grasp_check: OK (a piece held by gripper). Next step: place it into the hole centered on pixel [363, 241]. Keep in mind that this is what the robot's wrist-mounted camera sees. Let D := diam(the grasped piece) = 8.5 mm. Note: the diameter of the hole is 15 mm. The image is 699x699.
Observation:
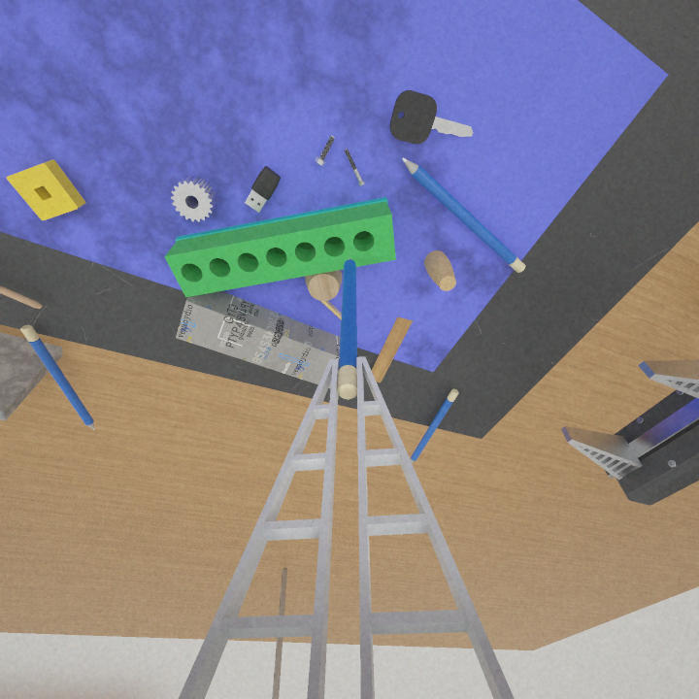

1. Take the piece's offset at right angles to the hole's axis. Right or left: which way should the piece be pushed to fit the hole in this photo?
It should be pushed to the right.
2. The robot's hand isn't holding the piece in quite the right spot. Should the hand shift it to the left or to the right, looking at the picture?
It should shift it to the right.
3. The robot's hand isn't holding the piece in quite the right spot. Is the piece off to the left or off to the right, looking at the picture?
It's off to the left.
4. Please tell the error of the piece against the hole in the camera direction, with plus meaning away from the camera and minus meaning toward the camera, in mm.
+9.6 mm
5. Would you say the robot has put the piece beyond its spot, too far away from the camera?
Yes
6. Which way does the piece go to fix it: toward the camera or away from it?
Toward the camera, 9.6 mm.
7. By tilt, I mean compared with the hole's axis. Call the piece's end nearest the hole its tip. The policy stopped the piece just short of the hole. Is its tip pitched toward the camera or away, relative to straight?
Its tip is pitched away from the camera.
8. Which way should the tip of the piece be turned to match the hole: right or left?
Left
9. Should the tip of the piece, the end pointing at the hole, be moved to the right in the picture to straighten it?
No
